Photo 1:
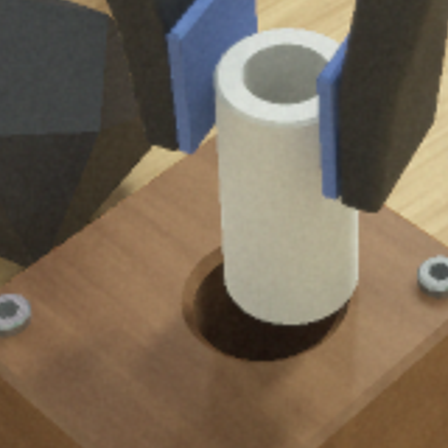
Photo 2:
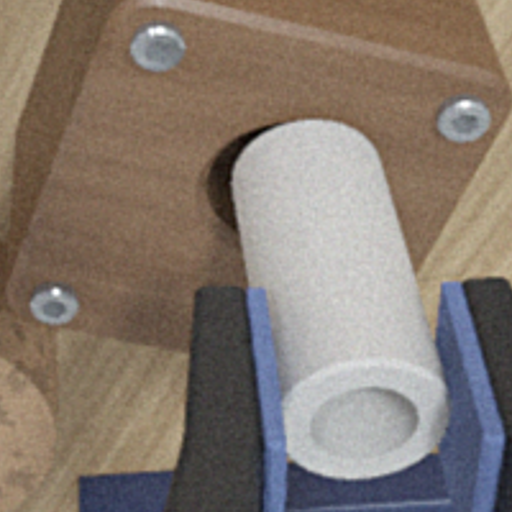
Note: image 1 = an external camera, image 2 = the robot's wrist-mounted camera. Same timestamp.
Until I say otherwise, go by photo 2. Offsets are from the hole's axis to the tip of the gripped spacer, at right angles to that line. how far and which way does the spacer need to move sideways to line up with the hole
2.3 mm left
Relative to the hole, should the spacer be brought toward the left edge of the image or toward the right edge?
It should be brought toward the left edge.
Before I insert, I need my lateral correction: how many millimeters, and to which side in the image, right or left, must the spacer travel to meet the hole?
2.3 mm, left
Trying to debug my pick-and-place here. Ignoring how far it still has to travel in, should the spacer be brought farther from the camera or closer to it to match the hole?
Farther
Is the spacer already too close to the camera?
Yes
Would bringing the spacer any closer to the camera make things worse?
Yes
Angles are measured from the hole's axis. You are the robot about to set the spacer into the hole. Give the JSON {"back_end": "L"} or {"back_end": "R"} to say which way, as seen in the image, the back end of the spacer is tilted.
{"back_end": "R"}
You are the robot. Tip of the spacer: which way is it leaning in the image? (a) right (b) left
b
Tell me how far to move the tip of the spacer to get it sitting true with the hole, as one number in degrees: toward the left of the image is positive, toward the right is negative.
-1.9°
